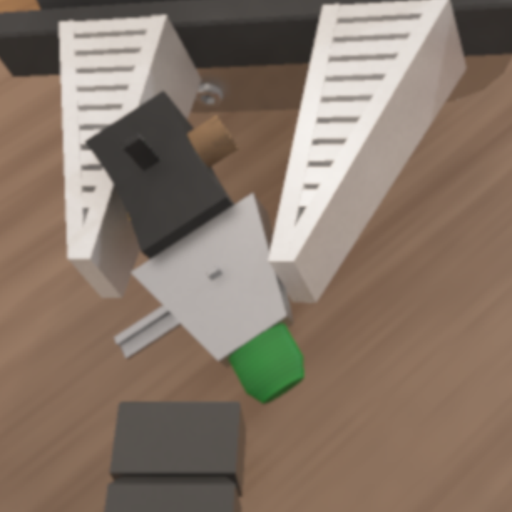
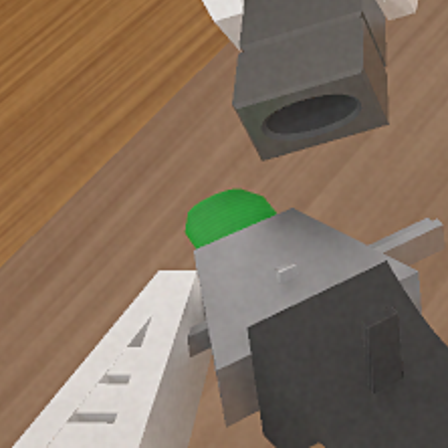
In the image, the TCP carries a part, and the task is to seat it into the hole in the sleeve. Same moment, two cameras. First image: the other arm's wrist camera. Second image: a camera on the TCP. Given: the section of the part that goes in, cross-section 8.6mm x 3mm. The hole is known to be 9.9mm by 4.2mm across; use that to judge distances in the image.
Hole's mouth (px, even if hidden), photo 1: (184, 413)
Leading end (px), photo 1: (283, 390)
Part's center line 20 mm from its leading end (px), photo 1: (215, 268)
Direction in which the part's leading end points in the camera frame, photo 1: [0.49, 0.72, -0.50]
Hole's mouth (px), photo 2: (311, 117)
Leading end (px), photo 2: (216, 203)
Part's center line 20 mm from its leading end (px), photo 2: (301, 314)
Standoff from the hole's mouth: 4.4 mm
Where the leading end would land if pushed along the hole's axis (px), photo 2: (219, 172)
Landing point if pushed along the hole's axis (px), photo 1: (282, 424)
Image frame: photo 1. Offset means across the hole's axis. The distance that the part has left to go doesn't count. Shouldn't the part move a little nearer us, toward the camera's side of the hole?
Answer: Yes
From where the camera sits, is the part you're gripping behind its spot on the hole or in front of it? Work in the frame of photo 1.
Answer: Behind
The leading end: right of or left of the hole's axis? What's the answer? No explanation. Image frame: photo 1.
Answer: Right
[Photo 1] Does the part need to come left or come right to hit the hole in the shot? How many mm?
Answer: Left, 11.9 mm
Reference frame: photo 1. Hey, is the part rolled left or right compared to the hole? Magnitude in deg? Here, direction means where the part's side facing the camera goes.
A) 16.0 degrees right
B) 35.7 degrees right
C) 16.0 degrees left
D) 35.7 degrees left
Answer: C
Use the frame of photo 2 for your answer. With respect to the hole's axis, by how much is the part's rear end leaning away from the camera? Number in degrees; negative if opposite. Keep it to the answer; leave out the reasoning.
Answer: -13.0
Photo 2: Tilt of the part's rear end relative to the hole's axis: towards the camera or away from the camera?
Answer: Towards
